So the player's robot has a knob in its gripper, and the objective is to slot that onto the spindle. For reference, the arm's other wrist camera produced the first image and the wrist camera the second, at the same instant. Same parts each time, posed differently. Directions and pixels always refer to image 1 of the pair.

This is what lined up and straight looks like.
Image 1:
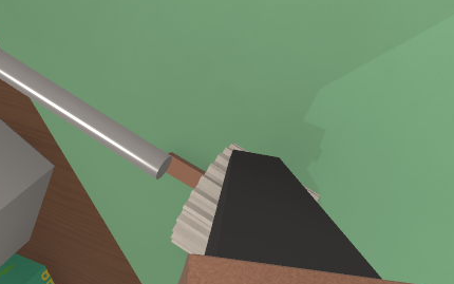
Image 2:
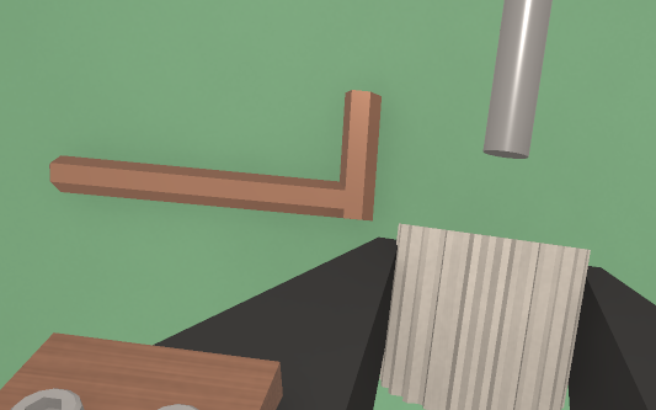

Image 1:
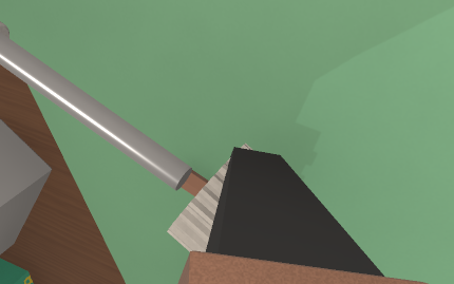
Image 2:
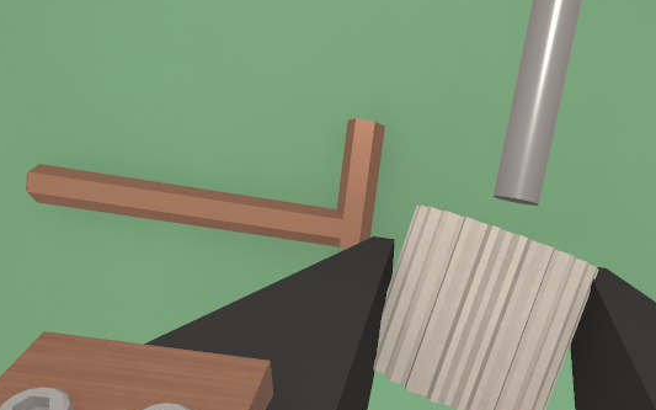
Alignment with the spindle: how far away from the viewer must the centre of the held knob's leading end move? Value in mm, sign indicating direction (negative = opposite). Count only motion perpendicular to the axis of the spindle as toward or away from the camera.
-1.1
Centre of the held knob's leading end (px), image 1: (206, 187)

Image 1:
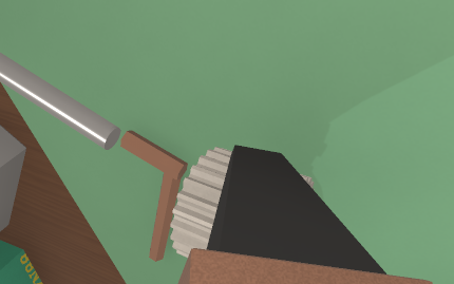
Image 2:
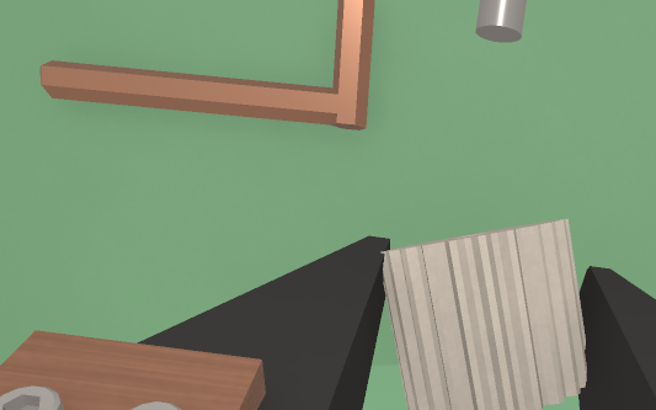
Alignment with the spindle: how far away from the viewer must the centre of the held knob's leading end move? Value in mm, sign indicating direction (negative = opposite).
1.0
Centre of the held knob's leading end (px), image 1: (202, 201)

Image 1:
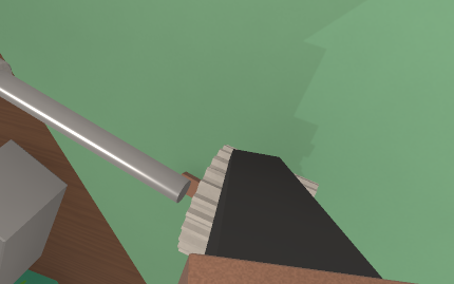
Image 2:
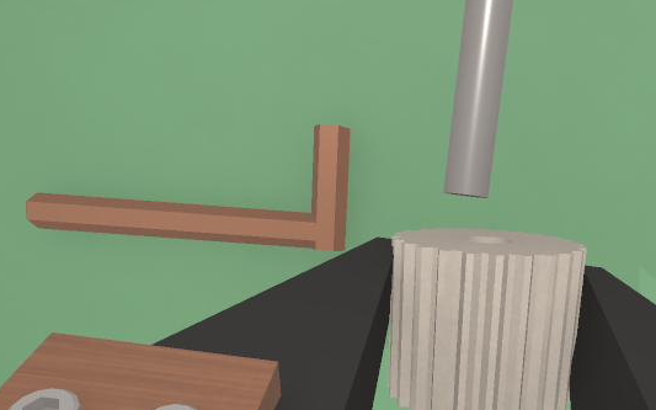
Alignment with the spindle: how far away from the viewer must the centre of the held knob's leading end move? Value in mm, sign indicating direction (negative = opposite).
4.0
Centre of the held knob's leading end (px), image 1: (204, 198)
